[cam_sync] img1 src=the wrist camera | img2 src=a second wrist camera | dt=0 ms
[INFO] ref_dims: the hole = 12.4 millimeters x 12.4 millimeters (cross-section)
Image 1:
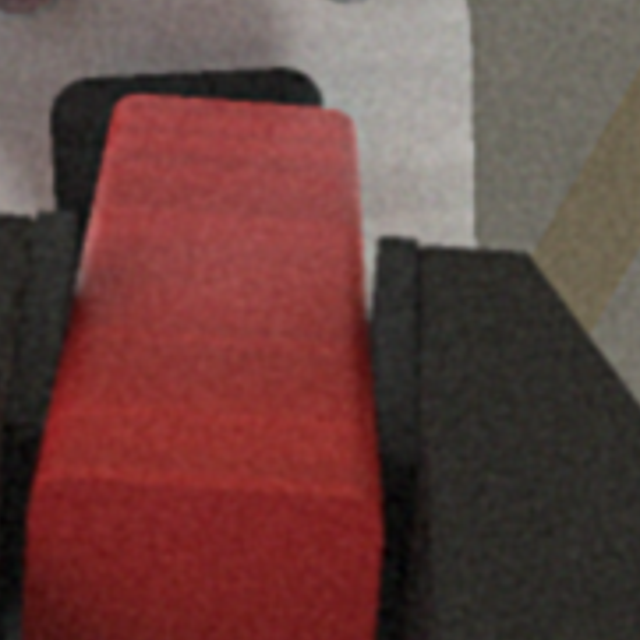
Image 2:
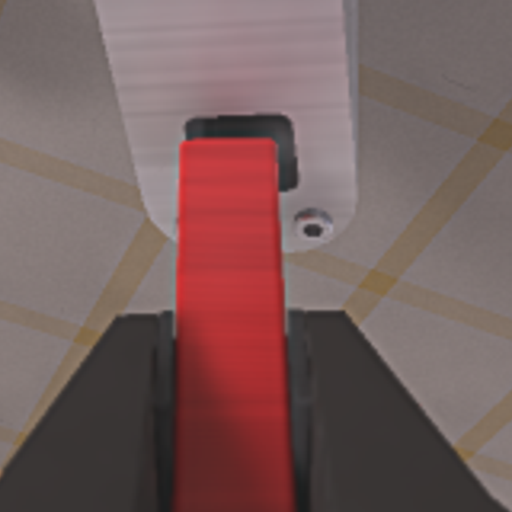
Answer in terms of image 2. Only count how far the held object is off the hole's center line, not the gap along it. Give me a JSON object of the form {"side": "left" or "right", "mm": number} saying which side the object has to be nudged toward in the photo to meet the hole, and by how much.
{"side": "right", "mm": 1.4}

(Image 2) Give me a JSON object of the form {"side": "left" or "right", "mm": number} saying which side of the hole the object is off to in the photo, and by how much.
{"side": "left", "mm": 1.4}

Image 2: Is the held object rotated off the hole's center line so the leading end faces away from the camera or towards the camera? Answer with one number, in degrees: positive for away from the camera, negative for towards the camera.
1

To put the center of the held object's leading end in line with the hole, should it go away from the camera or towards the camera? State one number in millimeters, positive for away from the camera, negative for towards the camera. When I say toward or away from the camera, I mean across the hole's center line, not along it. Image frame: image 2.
-0.3

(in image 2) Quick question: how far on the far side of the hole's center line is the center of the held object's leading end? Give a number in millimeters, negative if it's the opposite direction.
0.3

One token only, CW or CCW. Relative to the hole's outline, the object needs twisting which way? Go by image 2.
CCW

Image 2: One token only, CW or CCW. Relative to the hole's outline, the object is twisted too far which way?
CW

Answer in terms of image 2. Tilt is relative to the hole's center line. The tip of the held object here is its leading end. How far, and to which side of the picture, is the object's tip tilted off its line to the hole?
5° to the left

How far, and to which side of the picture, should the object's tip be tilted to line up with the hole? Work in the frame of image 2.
5° to the right

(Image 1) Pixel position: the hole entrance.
(191, 205)

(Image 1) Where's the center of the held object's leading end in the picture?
(228, 220)

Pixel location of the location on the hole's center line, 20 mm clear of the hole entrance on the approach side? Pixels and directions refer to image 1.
(220, 326)

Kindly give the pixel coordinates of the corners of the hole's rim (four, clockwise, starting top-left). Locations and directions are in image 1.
(47, 79), (322, 64), (331, 328), (62, 343)

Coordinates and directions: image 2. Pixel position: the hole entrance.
(242, 155)

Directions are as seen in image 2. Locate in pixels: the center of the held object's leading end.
(228, 174)

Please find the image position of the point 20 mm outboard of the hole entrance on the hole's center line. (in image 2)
(230, 287)

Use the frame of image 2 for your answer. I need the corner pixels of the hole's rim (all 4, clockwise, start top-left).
(181, 117), (291, 112), (300, 191), (197, 194)

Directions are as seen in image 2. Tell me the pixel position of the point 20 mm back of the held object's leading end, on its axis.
(230, 309)

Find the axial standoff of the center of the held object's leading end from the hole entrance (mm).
3.1

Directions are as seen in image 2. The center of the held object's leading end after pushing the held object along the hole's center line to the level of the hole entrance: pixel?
(230, 155)

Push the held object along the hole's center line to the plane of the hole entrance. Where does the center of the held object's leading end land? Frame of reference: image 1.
(223, 203)

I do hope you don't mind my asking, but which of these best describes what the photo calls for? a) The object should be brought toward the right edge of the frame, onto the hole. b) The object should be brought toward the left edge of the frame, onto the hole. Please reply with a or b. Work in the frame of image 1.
b
